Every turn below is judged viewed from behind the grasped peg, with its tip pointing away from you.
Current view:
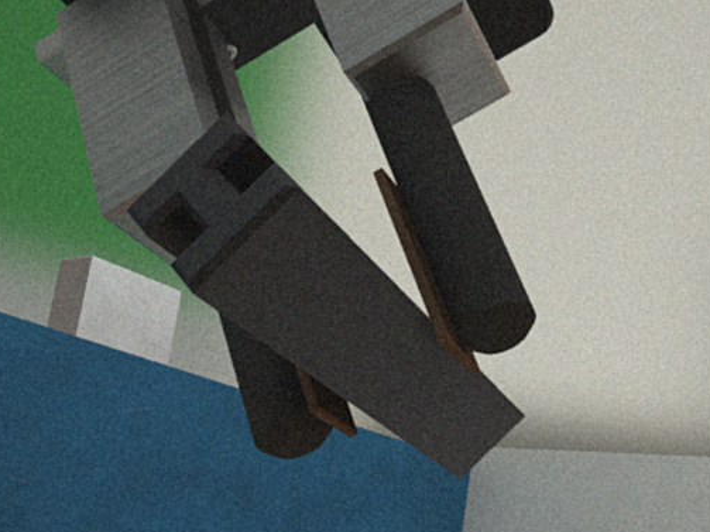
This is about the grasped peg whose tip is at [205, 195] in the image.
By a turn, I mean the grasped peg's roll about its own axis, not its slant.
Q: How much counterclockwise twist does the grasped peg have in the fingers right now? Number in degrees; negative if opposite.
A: -19

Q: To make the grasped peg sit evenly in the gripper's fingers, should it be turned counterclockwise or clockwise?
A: counterclockwise
